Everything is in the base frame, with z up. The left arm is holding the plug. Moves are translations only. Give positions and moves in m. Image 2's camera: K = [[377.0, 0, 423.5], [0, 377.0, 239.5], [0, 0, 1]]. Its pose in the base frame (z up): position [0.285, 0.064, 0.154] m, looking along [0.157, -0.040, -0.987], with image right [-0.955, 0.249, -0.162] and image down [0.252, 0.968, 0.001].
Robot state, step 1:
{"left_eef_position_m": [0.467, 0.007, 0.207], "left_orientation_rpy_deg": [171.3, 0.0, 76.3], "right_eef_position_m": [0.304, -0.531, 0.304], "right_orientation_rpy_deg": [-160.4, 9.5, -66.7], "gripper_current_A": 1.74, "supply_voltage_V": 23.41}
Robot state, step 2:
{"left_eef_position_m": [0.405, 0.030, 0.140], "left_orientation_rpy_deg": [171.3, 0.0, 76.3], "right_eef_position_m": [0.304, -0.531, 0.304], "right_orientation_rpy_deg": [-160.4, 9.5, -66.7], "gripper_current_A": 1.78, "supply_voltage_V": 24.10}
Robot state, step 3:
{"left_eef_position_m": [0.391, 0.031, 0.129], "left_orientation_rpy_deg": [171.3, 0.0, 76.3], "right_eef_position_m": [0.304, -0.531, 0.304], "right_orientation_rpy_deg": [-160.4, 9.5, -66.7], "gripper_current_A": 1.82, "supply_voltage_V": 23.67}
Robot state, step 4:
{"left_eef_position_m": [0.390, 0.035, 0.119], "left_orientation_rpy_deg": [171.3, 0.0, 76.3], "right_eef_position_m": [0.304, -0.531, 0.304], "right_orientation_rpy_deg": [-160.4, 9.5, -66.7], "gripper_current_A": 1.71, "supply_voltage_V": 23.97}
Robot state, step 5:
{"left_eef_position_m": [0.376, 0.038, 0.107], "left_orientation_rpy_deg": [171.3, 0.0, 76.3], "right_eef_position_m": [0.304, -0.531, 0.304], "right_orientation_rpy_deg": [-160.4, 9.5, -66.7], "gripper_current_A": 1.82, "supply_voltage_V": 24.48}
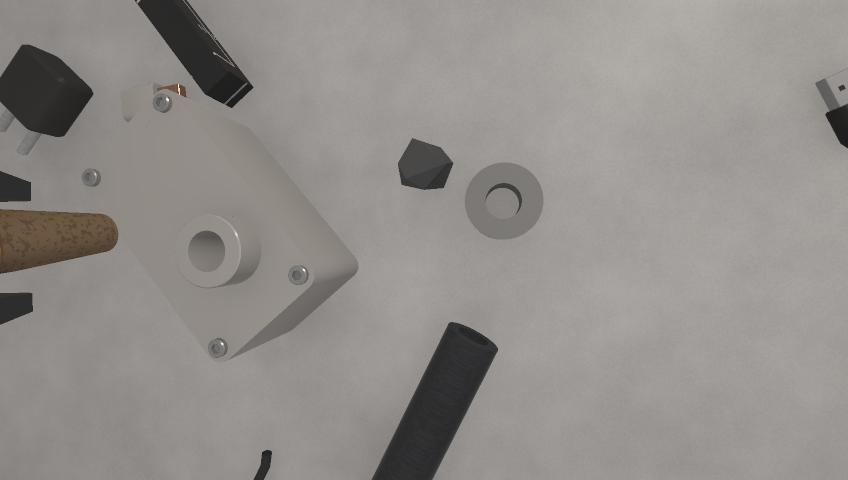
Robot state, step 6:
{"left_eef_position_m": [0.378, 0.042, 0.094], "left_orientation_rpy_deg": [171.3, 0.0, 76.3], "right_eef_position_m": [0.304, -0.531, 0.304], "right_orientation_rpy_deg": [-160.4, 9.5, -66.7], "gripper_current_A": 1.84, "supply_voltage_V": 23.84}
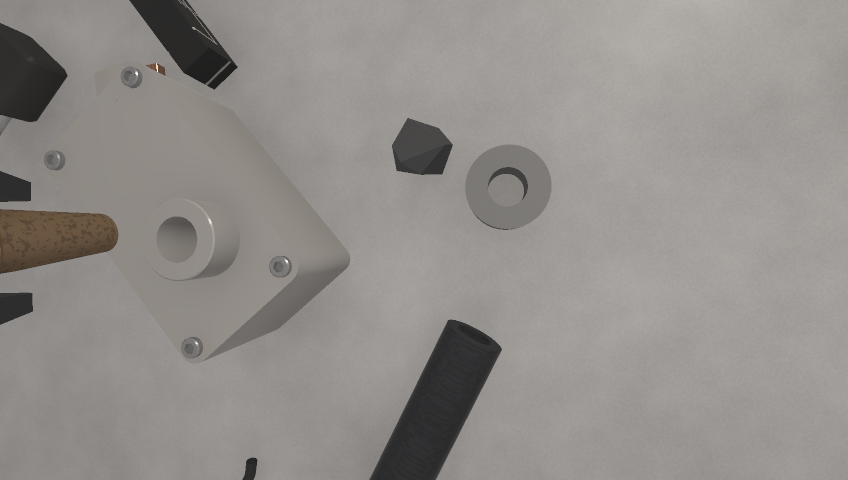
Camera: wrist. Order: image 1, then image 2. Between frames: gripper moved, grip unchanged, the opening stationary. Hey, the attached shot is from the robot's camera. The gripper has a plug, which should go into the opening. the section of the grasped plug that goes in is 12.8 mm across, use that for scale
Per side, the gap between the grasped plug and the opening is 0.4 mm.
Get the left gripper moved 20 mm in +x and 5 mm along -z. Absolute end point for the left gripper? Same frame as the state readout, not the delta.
[0.398, 0.042, 0.089]

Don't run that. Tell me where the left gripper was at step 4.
[0.390, 0.035, 0.119]

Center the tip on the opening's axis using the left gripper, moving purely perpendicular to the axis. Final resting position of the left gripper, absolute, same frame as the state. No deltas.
[0.371, 0.045, 0.094]

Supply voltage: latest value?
23.84 V
